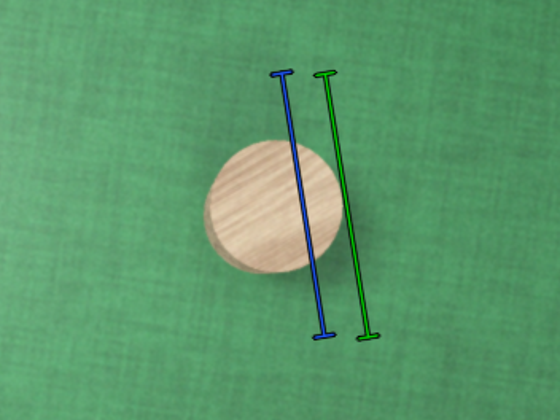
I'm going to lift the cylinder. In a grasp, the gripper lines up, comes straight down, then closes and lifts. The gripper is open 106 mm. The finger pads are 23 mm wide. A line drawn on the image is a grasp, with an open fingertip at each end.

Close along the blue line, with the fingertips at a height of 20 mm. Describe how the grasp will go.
It's held firmly, and lifts cleanly.
